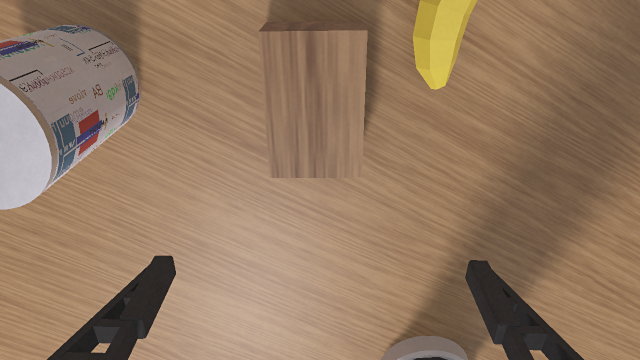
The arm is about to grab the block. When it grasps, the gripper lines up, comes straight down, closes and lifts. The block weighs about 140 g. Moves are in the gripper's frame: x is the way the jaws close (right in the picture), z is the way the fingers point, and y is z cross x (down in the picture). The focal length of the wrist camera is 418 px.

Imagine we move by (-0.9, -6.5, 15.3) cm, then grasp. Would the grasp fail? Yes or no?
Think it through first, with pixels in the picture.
Open fingertips: (224, 7) and (391, 10)
Their height above the table: 2.4 cm
Way in: clear.
Between the pads: nothing. They close 0.6 cm to the side of it.
Answer: Yes

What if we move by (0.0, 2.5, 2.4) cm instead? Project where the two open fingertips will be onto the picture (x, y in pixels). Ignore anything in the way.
(202, 274) and (438, 277)

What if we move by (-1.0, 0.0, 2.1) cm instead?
(165, 228) and (423, 232)

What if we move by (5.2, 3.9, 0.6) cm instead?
(328, 334) and (578, 338)
